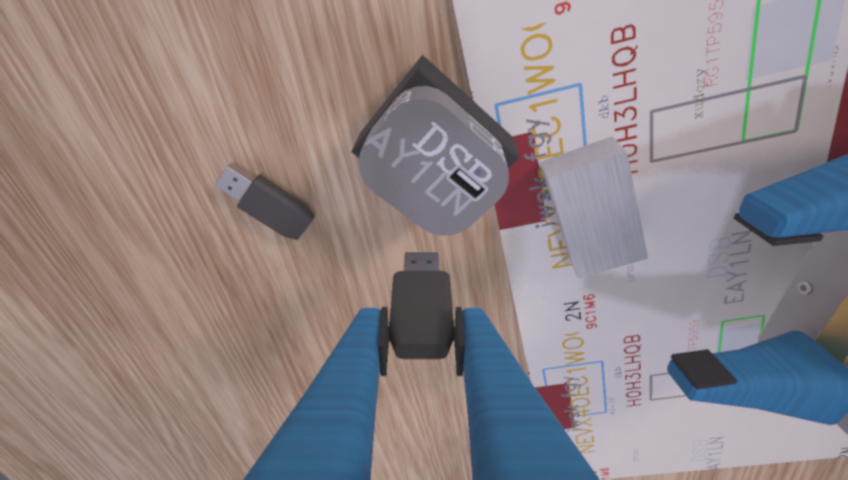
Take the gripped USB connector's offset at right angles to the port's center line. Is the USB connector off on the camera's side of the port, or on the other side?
the other side
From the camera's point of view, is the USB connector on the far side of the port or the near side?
The far side
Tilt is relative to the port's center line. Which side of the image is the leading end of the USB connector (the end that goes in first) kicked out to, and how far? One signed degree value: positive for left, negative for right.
3°
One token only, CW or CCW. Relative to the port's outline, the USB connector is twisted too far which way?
CCW
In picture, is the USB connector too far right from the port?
No
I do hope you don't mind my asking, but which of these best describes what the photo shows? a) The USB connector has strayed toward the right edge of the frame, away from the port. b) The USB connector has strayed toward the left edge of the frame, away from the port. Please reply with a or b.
b
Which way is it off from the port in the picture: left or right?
Left
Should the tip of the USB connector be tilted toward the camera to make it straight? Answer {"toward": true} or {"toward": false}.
{"toward": false}
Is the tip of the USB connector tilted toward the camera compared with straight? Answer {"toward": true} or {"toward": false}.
{"toward": true}
